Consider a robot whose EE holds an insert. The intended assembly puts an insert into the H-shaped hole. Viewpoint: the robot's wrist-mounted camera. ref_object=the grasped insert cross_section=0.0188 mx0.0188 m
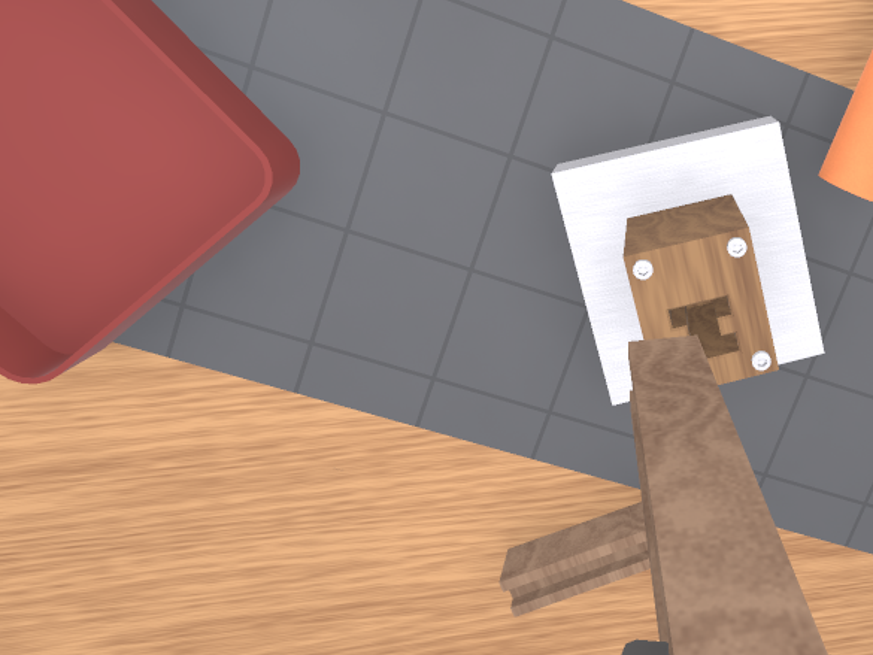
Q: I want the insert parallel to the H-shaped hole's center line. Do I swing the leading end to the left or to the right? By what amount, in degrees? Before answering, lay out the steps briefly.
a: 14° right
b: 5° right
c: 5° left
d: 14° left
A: Leading end at (663, 371)
50 mm back along its center line: (693, 487)
If it were straight, that would be at (670, 502)
The difference has a component of 24.2 px to the right
At about 5.14 px/mm, that's 24.2 / 5.14 = 4.7 mm
Its back end leans asin(4.7 / 50) = 5° that way, so its leading end points to the left
=> b

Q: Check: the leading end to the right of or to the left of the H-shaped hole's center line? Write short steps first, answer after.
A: Leading end at (663, 371), H-shaped hole at (704, 331)
Gap along the axis ≈ 44.3 mm
Pushed straight in, it lands at (660, 304)
Its miss has a component of 40.1 px to the left
Scale that way ≈ 2.95 px/mm
Offset = 40.1 / 2.95 = 13.6 mm
=> Left

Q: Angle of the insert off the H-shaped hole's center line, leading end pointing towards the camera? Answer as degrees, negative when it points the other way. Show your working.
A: If it were straight, the insert would be seen about 29° from end-on
It's seen about 26° from end-on
Its back end leans 29 - 26 = 3° nearer to the camera, so its leading end points further from the camera
=> -3

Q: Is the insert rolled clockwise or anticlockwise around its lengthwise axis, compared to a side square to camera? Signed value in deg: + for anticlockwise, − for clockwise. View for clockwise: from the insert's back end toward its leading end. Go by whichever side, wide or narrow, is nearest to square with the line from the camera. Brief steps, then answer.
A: Across its leading end, its midline runs from (629, 375) to (698, 367)
Square to the camera, that would run from (630, 381) to (697, 361)
So it's rolled about 12° clockwise
=> -12

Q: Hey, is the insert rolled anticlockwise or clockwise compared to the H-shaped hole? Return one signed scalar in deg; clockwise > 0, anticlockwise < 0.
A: 11

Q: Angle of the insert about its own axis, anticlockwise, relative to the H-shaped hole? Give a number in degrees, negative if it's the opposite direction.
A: -11

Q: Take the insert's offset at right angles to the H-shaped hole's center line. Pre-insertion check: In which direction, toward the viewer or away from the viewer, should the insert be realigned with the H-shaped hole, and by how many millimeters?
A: Away from the viewer, 12.1 mm

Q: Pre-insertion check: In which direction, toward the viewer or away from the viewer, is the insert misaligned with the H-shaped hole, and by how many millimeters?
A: Toward the viewer, 12.1 mm

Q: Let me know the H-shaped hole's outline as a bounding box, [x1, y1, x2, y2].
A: [670, 298, 737, 364]

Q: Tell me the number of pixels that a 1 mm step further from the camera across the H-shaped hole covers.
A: 2.7
